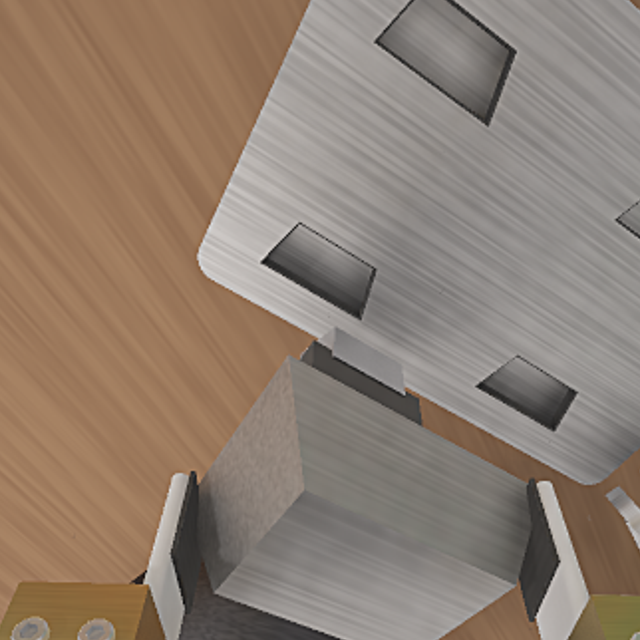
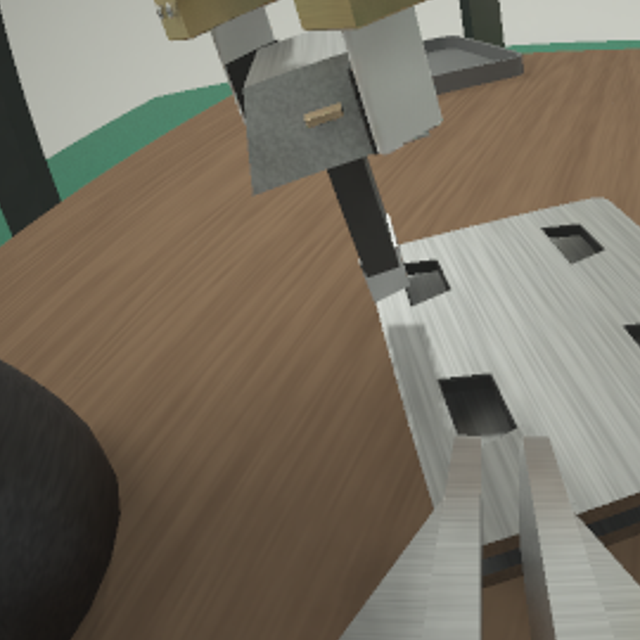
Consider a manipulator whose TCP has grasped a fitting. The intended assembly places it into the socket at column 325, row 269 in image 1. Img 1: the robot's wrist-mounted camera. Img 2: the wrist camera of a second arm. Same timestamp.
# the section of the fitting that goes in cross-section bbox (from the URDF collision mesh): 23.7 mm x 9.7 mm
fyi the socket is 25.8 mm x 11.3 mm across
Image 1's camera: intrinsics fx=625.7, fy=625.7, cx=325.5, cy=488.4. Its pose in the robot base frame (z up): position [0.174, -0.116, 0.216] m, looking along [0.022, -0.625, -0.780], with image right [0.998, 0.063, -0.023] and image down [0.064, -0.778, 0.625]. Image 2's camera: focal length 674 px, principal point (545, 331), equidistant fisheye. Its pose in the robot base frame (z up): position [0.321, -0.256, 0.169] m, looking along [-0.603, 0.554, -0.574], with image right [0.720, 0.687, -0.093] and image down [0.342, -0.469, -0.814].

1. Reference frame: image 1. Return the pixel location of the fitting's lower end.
(356, 360)

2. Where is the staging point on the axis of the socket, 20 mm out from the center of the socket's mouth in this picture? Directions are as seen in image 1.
(322, 304)

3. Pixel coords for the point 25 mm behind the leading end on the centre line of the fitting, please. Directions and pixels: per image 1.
(358, 431)

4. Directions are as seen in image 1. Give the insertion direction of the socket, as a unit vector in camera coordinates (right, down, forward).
[0.02, -0.63, 0.78]

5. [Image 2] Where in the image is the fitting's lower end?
(388, 274)

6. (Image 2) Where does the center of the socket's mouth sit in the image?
(423, 279)

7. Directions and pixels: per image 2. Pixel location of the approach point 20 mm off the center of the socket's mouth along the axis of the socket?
(410, 217)

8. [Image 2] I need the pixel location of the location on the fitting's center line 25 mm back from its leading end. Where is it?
(358, 191)

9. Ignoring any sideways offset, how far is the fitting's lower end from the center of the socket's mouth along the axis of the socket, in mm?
12.3 mm

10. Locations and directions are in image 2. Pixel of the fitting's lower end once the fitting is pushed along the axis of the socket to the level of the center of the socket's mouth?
(397, 312)

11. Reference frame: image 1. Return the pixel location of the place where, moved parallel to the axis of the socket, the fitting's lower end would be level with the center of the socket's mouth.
(355, 336)

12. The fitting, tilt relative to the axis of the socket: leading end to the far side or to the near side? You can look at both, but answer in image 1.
near side

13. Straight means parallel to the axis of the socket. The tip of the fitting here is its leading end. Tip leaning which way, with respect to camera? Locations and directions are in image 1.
Toward the camera.

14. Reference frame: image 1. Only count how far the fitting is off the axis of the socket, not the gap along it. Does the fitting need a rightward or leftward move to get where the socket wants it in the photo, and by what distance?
Leftward, 7.4 mm

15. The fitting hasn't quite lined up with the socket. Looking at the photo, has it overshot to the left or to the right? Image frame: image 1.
It has overshot to the right.

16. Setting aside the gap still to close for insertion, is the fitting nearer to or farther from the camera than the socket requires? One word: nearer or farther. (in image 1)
farther

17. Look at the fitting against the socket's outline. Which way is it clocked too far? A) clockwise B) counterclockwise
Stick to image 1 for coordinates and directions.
A

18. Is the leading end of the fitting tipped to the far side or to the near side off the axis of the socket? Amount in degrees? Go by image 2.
4 deg to the far side

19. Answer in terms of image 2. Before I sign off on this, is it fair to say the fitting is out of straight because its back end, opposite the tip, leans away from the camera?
No
